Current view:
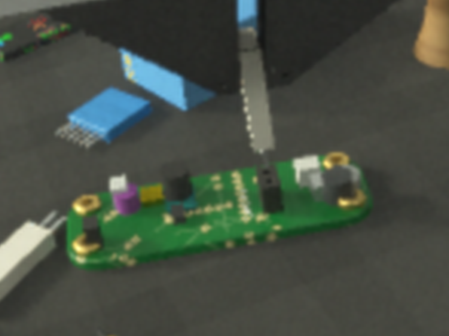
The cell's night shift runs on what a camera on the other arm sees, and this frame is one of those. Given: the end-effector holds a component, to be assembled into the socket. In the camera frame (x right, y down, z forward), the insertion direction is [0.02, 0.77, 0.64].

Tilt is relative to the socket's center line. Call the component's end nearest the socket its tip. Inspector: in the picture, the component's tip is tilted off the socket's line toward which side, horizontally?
Right

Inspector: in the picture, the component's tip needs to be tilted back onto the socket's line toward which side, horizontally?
Left

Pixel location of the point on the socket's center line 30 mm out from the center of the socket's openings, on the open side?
(256, 62)

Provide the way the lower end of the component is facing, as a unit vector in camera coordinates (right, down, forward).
[0.05, 0.69, 0.72]

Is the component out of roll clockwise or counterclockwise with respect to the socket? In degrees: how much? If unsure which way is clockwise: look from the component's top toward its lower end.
Can't tell exactly from this view: probably between 32° clockwise and 28° counterclockwise. I'd look again from closer, or from another side.

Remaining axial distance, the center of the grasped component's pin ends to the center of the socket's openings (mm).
3.8 mm

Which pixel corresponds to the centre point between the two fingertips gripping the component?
(251, 77)

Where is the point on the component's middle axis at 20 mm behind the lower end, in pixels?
(254, 92)

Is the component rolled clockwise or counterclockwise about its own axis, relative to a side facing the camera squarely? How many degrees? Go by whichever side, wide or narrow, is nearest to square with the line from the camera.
Can't tell exactly from this view: somewhere between 15° clockwise and 45° counterclockwise. I'd look again from closer, or from another side.

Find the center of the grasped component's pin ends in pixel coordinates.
(265, 161)

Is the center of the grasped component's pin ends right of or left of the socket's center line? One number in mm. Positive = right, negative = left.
-0.3

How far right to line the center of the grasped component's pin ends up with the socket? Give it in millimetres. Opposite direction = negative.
0.3

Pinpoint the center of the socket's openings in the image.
(268, 175)

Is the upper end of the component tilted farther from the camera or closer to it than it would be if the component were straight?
closer

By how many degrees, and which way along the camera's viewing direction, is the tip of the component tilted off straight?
7° away from the camera

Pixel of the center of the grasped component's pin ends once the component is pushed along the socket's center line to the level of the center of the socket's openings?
(266, 174)
